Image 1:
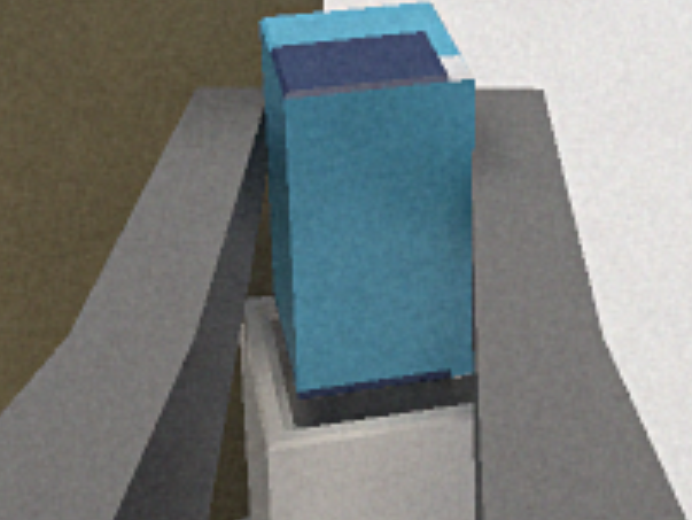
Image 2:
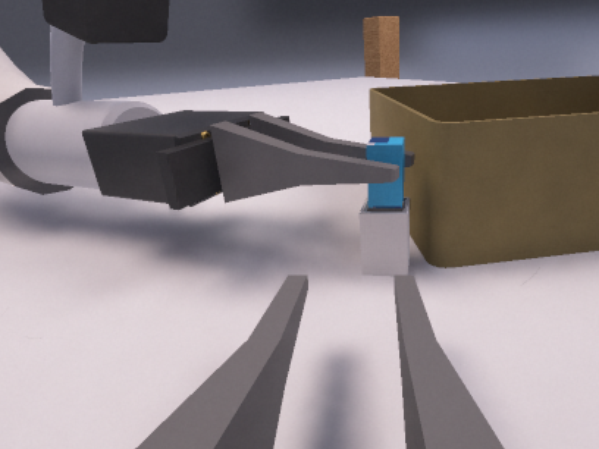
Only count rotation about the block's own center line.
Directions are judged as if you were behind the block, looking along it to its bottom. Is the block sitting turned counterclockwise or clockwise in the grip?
counterclockwise

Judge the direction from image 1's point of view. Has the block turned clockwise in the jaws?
no
